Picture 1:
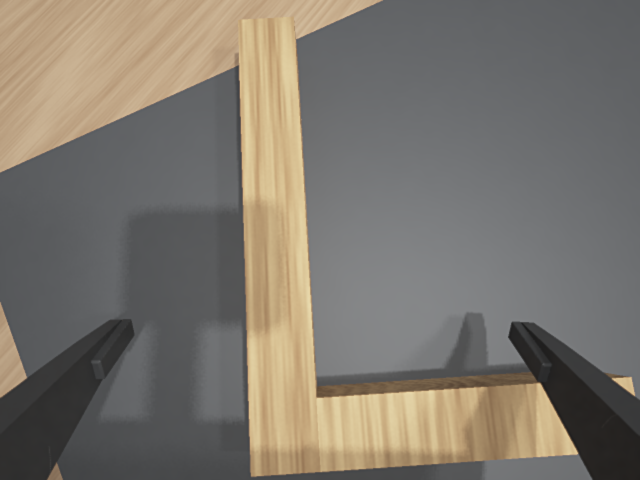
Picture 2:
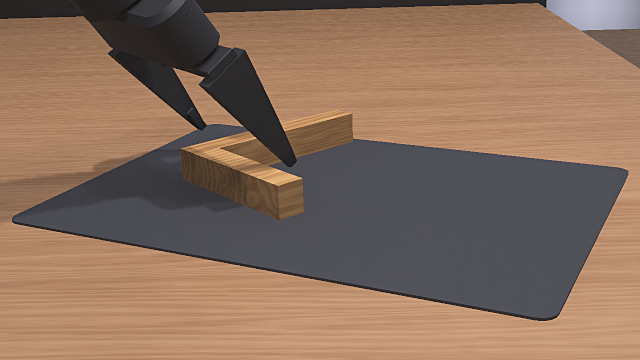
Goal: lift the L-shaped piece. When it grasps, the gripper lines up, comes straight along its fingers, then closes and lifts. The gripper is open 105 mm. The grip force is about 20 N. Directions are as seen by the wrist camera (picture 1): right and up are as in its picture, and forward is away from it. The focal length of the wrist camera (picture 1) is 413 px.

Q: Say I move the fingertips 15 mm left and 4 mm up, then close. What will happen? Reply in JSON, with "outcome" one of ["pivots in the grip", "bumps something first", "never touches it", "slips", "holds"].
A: {"outcome": "holds"}

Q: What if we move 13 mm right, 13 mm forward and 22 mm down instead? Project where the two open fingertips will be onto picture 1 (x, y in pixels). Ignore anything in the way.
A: (195, 389) and (532, 391)

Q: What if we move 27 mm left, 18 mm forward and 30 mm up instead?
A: (76, 221) and (400, 223)

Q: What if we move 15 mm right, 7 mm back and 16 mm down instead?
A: (179, 394) and (578, 396)

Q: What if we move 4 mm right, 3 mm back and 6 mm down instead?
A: (142, 349) and (527, 351)

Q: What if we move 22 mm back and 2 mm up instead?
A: (91, 335) and (552, 338)
